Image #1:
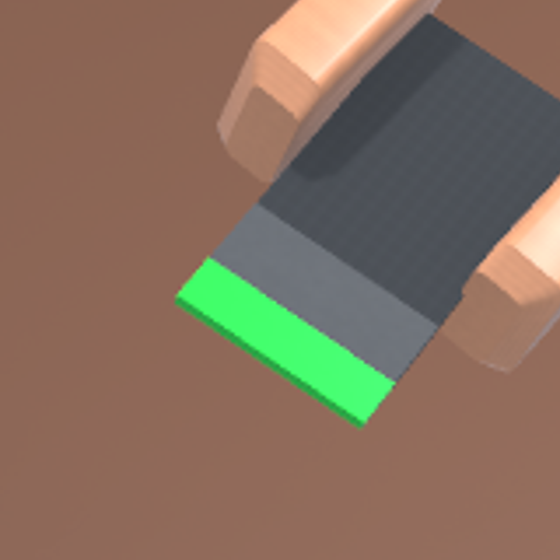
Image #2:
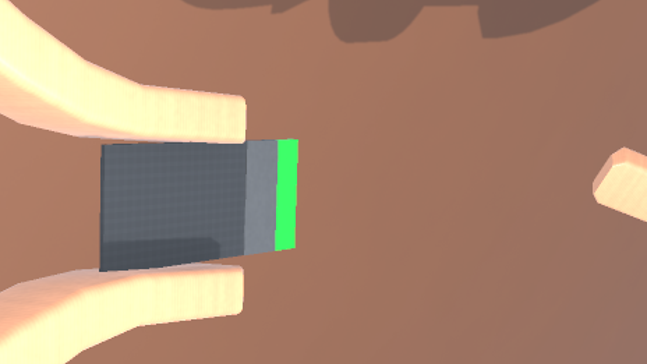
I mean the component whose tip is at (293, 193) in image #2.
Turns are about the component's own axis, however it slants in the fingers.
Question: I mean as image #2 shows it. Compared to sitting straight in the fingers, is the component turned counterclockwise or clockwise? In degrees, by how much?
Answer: 5° clockwise
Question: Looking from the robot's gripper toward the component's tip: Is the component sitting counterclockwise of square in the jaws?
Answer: No
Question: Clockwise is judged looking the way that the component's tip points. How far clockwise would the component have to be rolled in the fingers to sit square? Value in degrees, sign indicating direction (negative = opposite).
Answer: -5
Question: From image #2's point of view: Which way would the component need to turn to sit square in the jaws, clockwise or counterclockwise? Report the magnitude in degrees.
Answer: 5° counterclockwise
